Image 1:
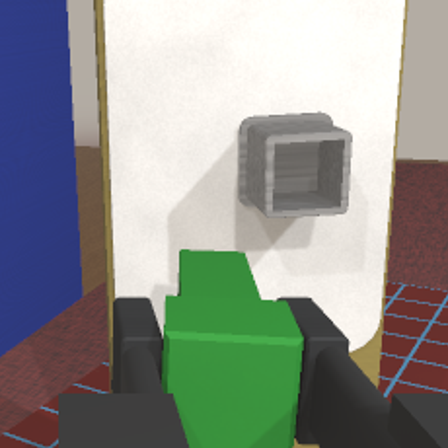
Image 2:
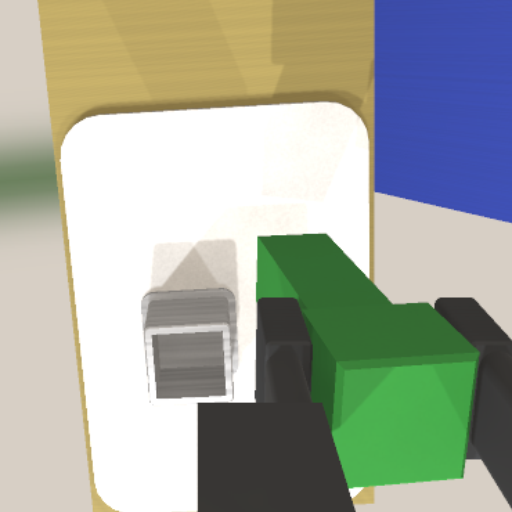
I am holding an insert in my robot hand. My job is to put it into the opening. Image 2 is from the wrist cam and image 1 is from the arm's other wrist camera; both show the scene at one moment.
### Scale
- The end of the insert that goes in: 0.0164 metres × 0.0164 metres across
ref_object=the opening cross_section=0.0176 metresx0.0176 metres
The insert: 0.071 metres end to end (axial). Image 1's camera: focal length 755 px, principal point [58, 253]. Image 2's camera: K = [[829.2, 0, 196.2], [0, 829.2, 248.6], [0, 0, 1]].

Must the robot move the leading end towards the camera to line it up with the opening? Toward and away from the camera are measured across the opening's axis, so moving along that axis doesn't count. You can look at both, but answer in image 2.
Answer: no

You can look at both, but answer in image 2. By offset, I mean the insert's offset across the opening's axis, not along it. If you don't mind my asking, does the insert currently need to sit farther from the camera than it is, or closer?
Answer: farther

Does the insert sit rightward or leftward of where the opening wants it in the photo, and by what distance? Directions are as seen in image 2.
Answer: Rightward, 27 mm

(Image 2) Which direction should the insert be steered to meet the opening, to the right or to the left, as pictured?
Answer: It should be steered to the left.

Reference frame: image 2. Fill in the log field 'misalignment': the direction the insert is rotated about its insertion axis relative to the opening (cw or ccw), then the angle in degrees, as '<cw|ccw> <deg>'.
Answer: cw 3

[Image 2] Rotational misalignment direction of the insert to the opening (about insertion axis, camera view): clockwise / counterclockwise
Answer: clockwise

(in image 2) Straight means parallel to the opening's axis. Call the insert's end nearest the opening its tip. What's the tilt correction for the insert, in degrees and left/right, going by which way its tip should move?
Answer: 8° right

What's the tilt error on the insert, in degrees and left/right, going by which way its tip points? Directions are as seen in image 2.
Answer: 8° left
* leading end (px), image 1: [210, 281]
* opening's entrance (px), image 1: [308, 175]
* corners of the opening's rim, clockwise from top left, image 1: [274, 143], [344, 139], [340, 207], [272, 211]
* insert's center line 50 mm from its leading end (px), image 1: [221, 353]
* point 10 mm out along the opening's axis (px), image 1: [321, 184]
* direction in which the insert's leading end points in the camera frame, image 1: [0.15, -0.25, 0.96]
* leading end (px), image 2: [290, 267]
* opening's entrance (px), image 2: [189, 365]
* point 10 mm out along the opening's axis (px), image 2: [188, 383]
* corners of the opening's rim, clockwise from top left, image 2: [151, 334], [222, 330], [226, 395], [156, 399]
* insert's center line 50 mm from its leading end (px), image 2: [360, 364]
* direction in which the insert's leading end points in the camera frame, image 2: [-0.15, -0.33, 0.93]
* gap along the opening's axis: 4 mm
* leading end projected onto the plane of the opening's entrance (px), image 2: [289, 262]
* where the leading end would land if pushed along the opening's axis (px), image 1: [207, 276]
